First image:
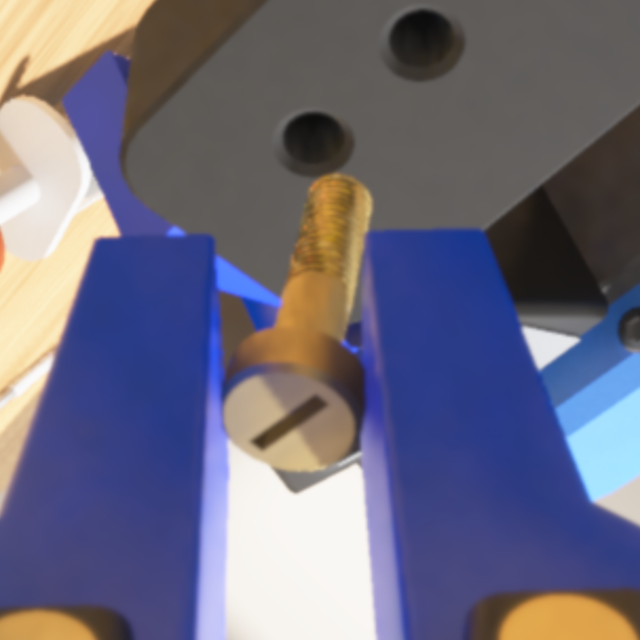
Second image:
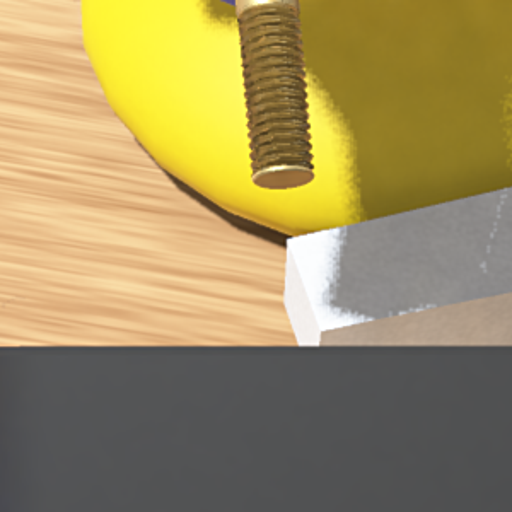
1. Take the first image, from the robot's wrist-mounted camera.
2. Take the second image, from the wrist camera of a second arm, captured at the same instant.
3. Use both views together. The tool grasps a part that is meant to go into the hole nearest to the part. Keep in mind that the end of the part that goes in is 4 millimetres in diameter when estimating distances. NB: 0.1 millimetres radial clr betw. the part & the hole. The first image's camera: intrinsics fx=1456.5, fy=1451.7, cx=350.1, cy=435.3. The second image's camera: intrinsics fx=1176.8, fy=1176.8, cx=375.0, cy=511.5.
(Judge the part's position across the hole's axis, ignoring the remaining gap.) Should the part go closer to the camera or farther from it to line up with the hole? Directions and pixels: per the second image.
Closer

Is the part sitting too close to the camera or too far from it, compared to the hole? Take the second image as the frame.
Too far

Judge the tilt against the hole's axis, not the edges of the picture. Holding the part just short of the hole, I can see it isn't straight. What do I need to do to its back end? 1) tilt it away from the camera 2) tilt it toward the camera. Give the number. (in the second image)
2

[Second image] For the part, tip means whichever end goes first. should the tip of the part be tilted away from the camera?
yes

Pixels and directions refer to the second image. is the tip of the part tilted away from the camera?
no

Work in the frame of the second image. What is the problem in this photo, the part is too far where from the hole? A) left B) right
B

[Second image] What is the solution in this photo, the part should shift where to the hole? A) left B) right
A

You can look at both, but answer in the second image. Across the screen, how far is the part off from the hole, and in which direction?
3.0 mm to the right

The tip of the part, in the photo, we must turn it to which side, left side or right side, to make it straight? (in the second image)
left

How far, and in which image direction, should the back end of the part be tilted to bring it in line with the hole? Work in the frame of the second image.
4° to the right
